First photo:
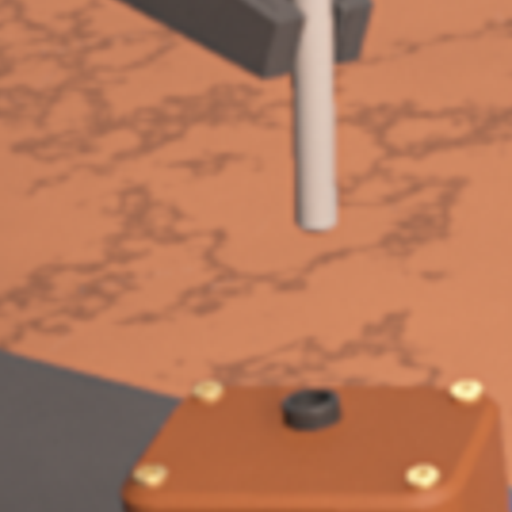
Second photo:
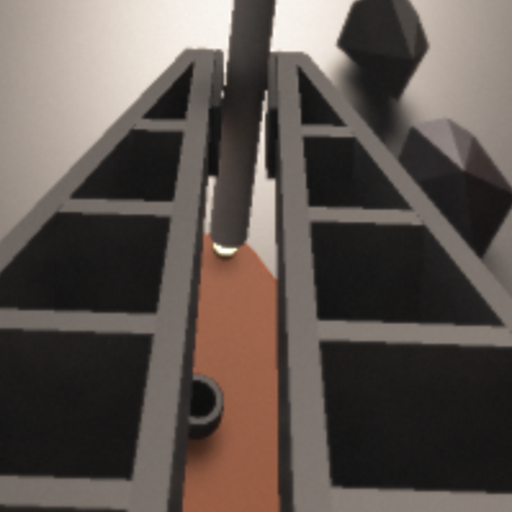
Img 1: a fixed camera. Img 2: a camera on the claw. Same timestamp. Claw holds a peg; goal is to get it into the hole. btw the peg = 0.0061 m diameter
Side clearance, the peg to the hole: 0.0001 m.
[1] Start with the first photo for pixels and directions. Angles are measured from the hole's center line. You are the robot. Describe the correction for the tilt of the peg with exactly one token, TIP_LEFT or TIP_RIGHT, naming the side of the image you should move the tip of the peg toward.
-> TIP_RIGHT

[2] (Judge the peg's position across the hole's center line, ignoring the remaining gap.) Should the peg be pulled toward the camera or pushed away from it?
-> pushed

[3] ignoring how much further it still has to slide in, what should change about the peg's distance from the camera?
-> make it farther

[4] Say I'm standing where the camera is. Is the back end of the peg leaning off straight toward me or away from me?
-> Toward
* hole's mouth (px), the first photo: (310, 398)
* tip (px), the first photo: (315, 226)
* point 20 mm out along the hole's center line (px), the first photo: (295, 279)
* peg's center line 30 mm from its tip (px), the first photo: (310, 38)
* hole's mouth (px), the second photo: (197, 399)
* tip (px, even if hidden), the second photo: (228, 236)
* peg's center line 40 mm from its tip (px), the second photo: (250, 38)
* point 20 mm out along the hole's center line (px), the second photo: (212, 324)
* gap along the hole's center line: 30.9 mm
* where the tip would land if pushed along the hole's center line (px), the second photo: (203, 354)
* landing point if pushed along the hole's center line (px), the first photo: (338, 413)
